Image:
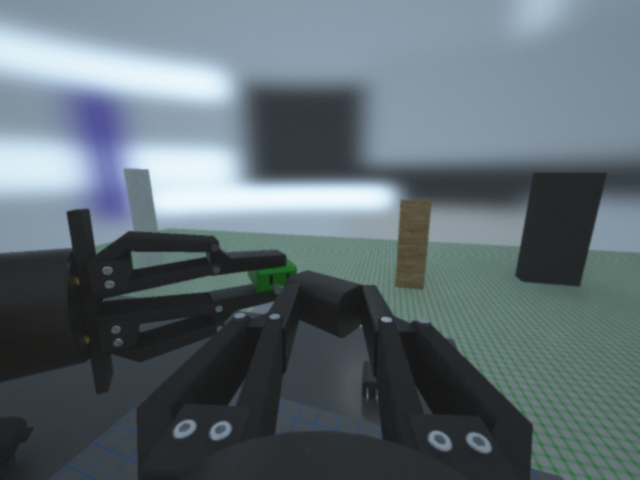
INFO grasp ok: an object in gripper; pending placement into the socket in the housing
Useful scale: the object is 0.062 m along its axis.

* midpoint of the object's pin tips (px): (281, 286)
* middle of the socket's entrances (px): (279, 278)
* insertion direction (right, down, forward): [-0.39, -0.17, 0.91]
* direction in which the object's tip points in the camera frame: [-0.76, -0.12, 0.64]
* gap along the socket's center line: 3.2 mm
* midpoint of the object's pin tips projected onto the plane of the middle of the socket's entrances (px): (280, 284)
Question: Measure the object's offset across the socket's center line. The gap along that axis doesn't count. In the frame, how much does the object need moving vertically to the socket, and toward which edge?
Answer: 4.6 mm, toward the top edge
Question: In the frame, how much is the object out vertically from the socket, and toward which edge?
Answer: 4.6 mm, toward the bottom edge
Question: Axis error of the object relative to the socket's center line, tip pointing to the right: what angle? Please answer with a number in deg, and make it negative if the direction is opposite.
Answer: -26.4
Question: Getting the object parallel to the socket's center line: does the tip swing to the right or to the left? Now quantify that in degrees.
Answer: 26.4° right
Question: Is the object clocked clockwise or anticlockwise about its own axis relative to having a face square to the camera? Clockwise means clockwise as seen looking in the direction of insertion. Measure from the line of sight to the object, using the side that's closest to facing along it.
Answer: anticlockwise
